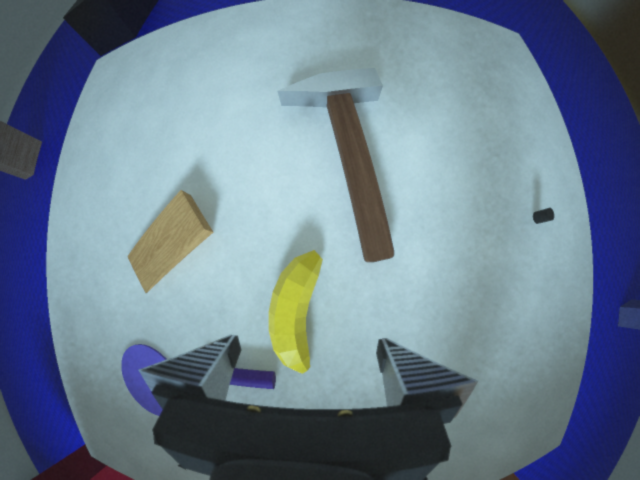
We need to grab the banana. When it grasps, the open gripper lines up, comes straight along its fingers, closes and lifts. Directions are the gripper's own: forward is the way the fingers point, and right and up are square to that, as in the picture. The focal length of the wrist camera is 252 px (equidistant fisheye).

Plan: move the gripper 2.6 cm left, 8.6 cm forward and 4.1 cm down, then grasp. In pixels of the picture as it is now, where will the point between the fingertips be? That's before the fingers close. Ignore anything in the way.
(286, 314)

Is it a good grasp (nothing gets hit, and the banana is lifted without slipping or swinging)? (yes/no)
yes
